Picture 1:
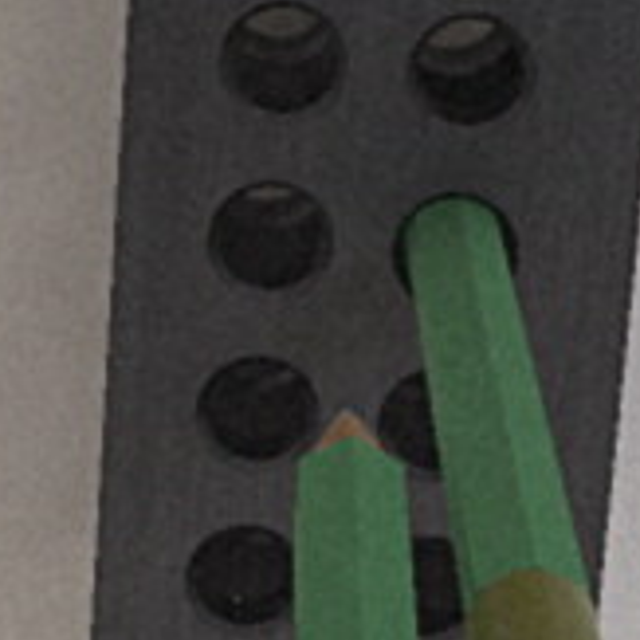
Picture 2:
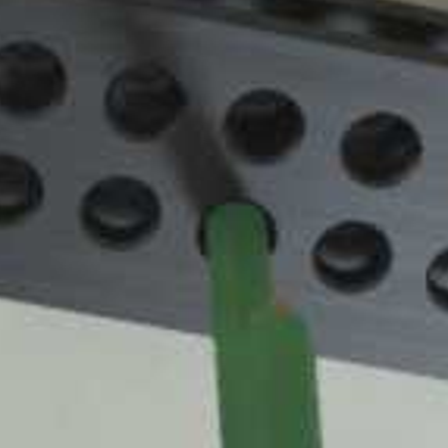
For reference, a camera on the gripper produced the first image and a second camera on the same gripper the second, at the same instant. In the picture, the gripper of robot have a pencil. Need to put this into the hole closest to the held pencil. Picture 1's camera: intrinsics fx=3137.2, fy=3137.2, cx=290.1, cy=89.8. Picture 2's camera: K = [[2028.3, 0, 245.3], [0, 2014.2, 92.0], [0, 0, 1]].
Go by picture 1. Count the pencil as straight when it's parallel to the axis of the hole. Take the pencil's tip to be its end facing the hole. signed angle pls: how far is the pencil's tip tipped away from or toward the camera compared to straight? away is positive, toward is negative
-3°
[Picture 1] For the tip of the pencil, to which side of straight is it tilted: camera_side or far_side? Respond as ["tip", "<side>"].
["tip", "camera_side"]
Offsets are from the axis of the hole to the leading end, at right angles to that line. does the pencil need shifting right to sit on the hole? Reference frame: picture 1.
no
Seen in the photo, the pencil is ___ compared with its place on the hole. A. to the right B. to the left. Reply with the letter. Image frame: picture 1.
A
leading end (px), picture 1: (346, 414)
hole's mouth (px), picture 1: (270, 242)
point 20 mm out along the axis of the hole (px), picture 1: (272, 306)
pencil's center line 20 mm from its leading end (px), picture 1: (350, 512)
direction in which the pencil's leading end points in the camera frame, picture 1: [0.00, -0.32, 0.95]
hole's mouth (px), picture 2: (263, 128)
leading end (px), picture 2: (275, 294)
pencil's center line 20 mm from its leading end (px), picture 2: (278, 357)
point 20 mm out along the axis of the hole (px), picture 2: (270, 174)
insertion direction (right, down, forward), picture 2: [-0.04, -0.34, 0.94]
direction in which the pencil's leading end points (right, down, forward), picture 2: [0.00, -0.32, 0.95]
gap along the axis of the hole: 49 mm
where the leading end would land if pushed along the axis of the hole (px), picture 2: (258, 164)
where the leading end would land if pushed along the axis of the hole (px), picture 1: (331, 240)
